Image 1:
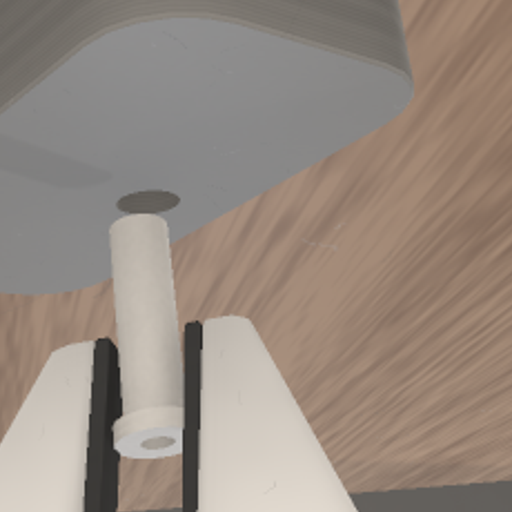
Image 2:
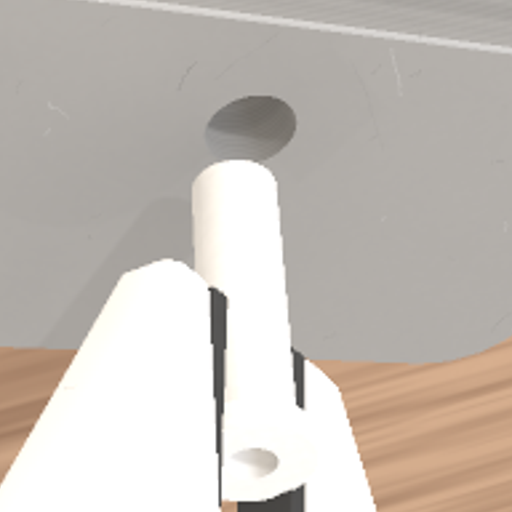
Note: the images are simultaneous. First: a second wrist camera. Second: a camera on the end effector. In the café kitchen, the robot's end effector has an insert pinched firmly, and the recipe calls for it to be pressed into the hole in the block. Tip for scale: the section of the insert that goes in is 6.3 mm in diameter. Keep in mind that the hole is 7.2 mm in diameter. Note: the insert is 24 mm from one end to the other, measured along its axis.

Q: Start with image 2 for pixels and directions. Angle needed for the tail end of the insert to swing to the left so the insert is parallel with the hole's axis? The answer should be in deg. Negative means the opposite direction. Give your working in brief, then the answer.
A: Tip at [234, 189]
20 mm back along its center line: [249, 414]
If it were straight, that would be at [295, 404]
The difference has a component of 47.0 px to the left
At about 15.2 px/mm, that's 47.0 / 15.2 = 3.1 mm
Its tail end leans asin(3.1 / 20) = 9° that way, so its tip points to the right
Answer: -9

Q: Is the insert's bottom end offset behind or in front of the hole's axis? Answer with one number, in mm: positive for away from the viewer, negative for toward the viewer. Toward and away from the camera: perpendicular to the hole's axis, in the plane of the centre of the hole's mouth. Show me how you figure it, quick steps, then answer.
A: Image 2: tip at [234, 189], hole at [250, 130]
Image 1: tip at [138, 228], hole at [148, 202]
Let g be the gap along the axis, d the offset away from image 2's camera, and s the offset to the right in image 2
s ≈ -2.4 mm
In image 2 it looks 3.8 mm out along the axis: 0.72 g + 0.7 d + 0.01 s = 3.8
In image 1 it looks -1.3 mm across the axis (right is positive): -1.0 d - 0.09 s = -1.3
Solving: g = 3.8 mm, d = 1.5 mm
Answer: +1.5
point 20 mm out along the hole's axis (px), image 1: [160, 381]
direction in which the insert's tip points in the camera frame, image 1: [-0.14, -0.80, 0.59]
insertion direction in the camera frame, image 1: [-0.11, -0.88, 0.46]
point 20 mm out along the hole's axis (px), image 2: [312, 334]
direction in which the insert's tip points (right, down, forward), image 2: [-0.11, -0.63, 0.77]
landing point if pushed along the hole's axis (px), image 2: [223, 152]
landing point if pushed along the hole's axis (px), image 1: [136, 195]
